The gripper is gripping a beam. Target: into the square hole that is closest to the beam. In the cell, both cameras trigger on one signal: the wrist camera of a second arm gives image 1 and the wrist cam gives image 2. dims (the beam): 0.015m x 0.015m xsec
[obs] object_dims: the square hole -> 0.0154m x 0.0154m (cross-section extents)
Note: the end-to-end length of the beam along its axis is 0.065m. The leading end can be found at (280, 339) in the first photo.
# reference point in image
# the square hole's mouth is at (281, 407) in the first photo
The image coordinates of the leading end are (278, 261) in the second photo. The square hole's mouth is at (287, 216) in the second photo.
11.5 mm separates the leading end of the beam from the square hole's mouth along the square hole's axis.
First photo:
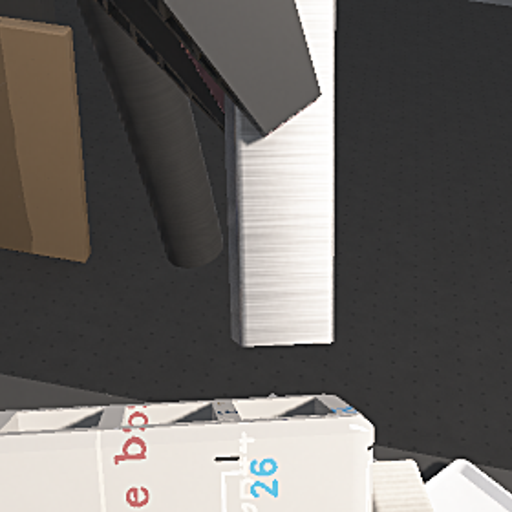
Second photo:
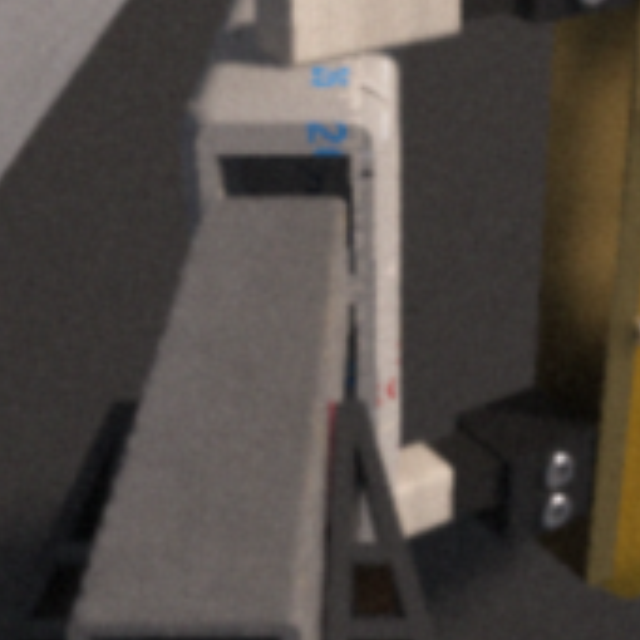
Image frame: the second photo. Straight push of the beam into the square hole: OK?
Yes. It's lined up and straight, so slide it straight in.
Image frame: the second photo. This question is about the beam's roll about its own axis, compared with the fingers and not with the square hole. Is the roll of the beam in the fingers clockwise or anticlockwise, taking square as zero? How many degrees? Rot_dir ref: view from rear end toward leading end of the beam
0.0°
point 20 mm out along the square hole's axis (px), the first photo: (279, 287)
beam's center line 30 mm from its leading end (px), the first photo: (277, 147)
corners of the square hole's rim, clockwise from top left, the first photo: (231, 401), (315, 396), (336, 414), (241, 419)
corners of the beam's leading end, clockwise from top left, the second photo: (203, 197), (345, 197), (349, 321), (214, 321)
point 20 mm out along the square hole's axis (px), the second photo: (271, 298)
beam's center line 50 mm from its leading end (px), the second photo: (221, 558)
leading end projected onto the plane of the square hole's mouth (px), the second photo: (287, 216)
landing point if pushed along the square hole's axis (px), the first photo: (281, 407)
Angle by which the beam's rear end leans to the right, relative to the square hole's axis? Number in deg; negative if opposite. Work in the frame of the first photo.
0.0
